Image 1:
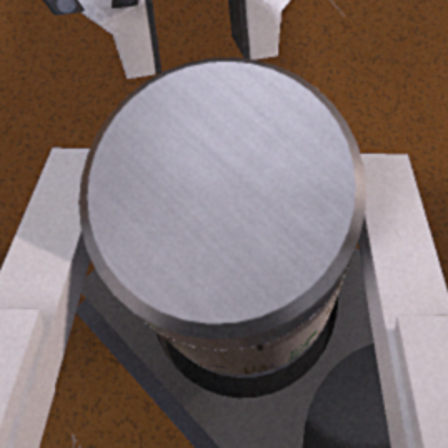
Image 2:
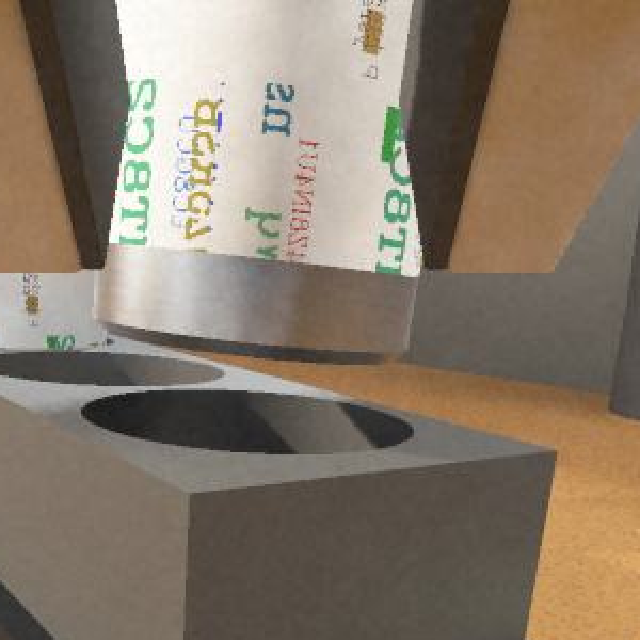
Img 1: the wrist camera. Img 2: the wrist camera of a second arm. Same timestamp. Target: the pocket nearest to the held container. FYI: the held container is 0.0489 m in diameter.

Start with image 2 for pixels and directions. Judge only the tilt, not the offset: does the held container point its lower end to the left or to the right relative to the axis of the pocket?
left

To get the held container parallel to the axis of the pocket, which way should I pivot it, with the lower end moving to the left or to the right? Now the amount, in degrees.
right, 2°
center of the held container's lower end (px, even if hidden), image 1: (244, 278)
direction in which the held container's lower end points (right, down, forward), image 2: [-0.11, 0.96, 0.27]
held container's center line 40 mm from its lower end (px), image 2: (278, 62)
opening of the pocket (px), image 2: (248, 416)
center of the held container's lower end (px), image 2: (250, 343)
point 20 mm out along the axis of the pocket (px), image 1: (243, 277)

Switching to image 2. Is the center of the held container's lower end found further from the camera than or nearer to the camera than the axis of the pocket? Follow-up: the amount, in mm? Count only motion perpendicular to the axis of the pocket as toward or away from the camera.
nearer, 1 mm

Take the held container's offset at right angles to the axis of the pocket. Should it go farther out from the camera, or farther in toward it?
Farther out from the camera, 1 mm.
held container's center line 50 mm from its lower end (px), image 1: (233, 231)
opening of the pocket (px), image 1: (244, 292)
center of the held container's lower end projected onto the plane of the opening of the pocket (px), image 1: (245, 287)
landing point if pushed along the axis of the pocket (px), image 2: (245, 417)

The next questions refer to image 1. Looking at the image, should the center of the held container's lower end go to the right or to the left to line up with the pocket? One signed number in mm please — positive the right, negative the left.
0

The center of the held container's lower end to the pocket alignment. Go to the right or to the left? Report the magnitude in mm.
0 mm
